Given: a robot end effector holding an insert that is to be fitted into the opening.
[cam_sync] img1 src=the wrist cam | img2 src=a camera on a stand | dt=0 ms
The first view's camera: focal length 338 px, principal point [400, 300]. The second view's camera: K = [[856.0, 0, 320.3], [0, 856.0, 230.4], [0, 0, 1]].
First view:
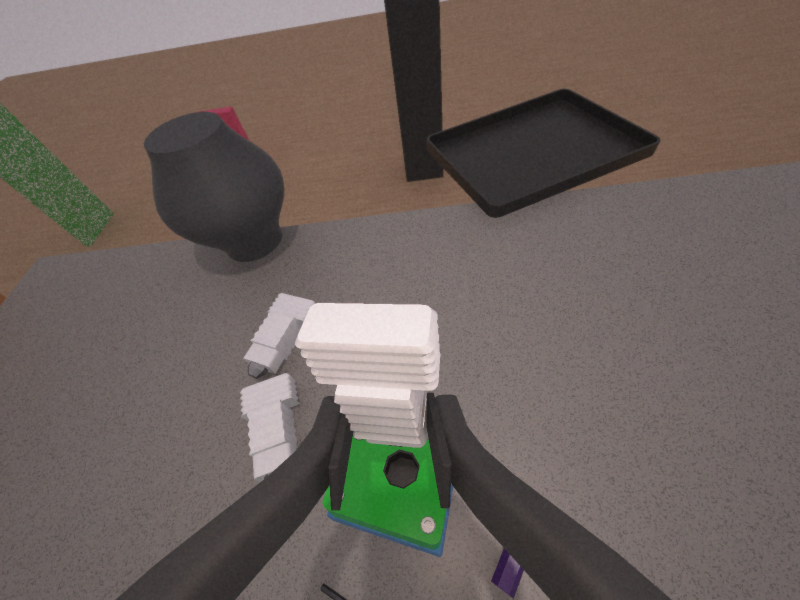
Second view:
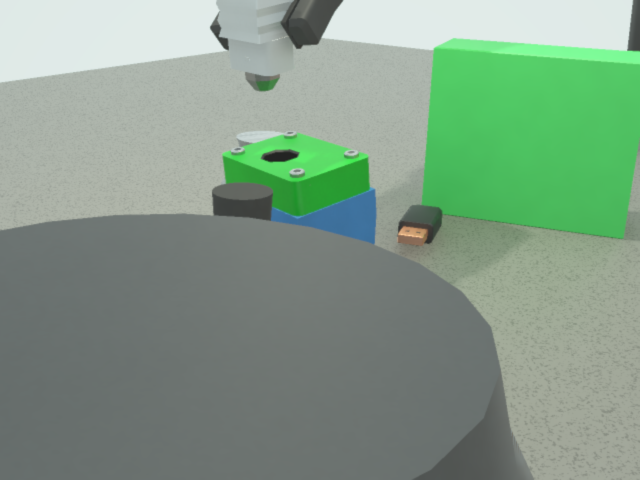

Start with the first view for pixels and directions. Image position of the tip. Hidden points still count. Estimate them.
[399, 433]
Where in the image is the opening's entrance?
[401, 468]
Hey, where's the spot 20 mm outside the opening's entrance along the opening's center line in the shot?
[397, 451]
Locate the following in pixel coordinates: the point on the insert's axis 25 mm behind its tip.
[389, 402]
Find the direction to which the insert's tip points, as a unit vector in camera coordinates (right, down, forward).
[0.13, 0.69, 0.71]
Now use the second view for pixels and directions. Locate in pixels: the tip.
[263, 88]
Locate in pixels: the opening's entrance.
[280, 155]
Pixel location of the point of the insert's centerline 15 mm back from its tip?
[260, 48]
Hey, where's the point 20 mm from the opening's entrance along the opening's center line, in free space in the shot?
[275, 105]
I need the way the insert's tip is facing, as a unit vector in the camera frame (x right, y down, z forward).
[0.04, 0.90, 0.44]
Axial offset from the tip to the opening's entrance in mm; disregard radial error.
27 mm
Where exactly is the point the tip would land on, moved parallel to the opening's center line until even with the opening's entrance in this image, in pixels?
[270, 158]
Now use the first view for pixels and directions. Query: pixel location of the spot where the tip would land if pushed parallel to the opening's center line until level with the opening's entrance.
[405, 458]
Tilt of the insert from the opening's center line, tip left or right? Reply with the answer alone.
right
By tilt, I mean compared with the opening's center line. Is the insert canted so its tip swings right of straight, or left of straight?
Right
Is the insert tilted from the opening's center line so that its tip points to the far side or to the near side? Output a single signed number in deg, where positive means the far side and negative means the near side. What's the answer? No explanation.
-1
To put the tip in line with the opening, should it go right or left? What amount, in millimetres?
left, 3 mm
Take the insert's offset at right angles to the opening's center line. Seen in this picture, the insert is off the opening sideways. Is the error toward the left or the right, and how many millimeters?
Toward the right, 3 mm
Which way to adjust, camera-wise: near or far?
Near.
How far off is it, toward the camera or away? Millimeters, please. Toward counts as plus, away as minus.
-3 mm
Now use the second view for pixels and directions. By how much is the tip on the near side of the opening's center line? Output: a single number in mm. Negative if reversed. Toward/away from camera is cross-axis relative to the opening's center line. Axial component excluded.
2
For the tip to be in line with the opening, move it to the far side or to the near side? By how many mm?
far side, 2 mm
